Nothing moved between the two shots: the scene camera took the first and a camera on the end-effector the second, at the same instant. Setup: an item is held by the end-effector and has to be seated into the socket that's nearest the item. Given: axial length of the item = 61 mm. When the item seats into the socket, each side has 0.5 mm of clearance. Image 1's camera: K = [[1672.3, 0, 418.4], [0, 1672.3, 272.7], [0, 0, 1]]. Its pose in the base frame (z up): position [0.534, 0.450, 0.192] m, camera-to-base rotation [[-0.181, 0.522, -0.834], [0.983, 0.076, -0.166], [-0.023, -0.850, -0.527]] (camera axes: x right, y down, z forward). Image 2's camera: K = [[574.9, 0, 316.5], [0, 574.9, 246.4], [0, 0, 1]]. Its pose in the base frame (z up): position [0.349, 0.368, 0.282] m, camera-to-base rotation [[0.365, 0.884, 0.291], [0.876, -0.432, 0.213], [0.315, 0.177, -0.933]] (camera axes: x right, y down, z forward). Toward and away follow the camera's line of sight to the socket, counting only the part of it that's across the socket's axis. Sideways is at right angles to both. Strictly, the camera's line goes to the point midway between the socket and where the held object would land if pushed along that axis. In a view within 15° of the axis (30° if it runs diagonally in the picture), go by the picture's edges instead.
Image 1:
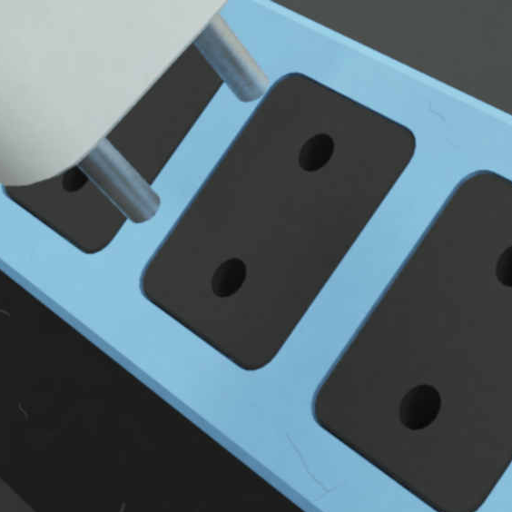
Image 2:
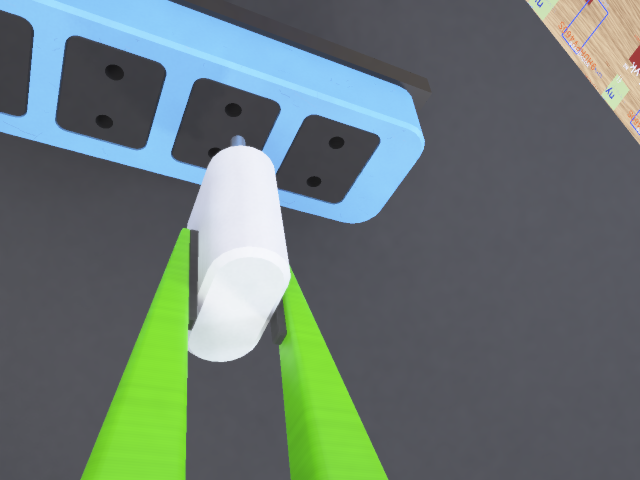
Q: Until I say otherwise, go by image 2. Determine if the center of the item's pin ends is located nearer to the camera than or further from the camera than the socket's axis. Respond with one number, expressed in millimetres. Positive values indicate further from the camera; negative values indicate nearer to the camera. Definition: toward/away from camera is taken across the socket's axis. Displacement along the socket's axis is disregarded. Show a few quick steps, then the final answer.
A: Image 2: leading end at (228, 166), socket at (224, 132)
Image 1: leading end at (200, 149), socket at (272, 214)
Let g be the gap along the axis, d the offset away from image 2's camera, and s the offset to the right in image 2
s ≈ 1.8 mm
In image 2 it looks 10.2 mm out along the axis: 0.62 g + 0.79 d - 0.01 s = 10.2
In image 1 it looks 11.2 mm out along the axis: 0.72 g - 0.23 d - 0.65 s = 11.2
Solving: g = 17.0 mm, d = -0.4 mm
Final answer: -0.4
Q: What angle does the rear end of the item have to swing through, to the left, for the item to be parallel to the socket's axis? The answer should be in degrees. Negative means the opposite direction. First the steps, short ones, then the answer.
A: Leading end at (228, 166)
50 mm back along its center line: (233, 279)
If it were straight, that would be at (221, 298)
The difference has a component of 10.5 px to the right
At about 4.08 px/mm, that's 10.5 / 4.08 = 2.6 mm
Its rear end leans asin(2.6 / 50) = 3° that way, so its leading end points to the left
Final answer: 3
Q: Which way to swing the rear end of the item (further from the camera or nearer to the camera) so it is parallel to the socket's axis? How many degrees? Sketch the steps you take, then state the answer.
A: Leading end at (228, 166)
50 mm back along its center line: (233, 279)
If it were straight, that would be at (221, 298)
The difference has a component of 17.6 px nearer to the camera
At about 2.42 px/mm, that's 17.6 / 2.42 = 7.3 mm
Its rear end leans asin(7.3 / 50) = 8° that way, so its leading end points further from the camera
Final answer: Further, 8 deg
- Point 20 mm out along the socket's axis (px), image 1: (173, 137)
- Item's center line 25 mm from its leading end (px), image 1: (80, 9)
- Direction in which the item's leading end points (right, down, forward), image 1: [0.41, 0.53, 0.74]
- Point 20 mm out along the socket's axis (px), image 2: (221, 173)
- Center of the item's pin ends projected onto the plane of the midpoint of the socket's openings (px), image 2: (229, 132)
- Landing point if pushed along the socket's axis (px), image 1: (284, 214)
